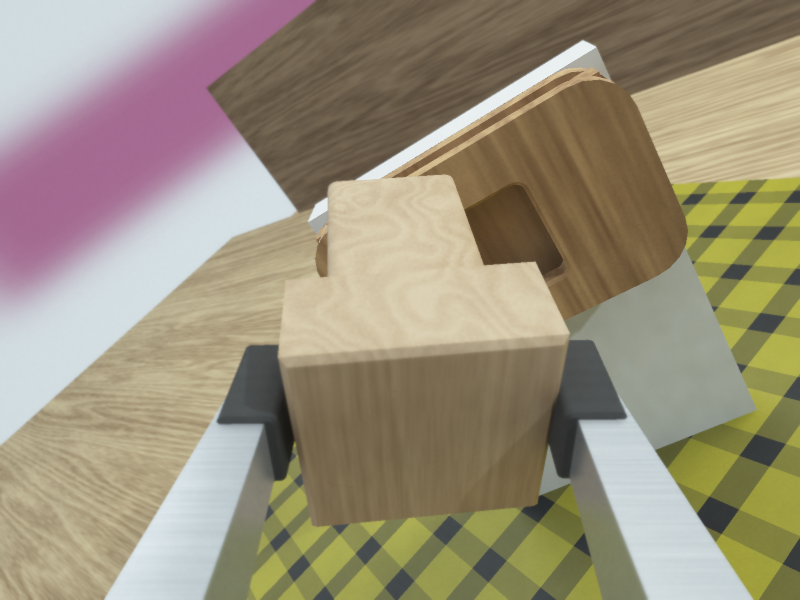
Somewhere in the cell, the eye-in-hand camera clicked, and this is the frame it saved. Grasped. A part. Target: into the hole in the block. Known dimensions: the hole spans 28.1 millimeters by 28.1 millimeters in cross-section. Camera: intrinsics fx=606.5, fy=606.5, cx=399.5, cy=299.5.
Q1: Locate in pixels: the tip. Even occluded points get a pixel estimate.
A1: (392, 231)

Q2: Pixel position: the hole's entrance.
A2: (495, 255)

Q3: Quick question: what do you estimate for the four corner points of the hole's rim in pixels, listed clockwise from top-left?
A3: (420, 238), (520, 182), (570, 272), (474, 320)

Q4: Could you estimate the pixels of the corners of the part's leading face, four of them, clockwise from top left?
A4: (329, 183), (451, 175), (448, 274), (339, 282)

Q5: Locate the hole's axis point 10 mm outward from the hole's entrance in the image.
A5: (500, 273)

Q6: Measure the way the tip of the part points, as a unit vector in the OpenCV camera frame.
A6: [-0.09, -0.61, 0.79]

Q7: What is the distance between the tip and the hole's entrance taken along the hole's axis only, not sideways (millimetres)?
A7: 12.8 mm

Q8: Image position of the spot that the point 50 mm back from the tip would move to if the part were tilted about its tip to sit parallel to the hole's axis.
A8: (378, 355)

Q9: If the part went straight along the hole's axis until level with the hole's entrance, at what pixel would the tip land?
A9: (395, 211)

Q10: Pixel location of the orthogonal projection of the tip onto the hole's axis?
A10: (501, 278)

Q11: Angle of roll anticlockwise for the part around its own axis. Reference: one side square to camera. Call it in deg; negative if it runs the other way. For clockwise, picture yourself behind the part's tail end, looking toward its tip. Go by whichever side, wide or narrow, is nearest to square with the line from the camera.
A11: -6

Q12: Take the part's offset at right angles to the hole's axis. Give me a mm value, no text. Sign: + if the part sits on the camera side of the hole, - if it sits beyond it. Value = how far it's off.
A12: 14.3

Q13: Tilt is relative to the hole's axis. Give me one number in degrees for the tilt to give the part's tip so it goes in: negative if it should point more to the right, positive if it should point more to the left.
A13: -6°

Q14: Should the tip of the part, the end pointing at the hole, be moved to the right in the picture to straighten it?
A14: Yes

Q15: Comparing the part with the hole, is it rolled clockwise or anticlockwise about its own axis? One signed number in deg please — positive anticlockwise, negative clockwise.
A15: -30

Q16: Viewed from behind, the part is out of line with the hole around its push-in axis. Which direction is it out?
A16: Clockwise

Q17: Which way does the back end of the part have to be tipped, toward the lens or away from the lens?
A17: Toward the lens

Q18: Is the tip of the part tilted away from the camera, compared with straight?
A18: No
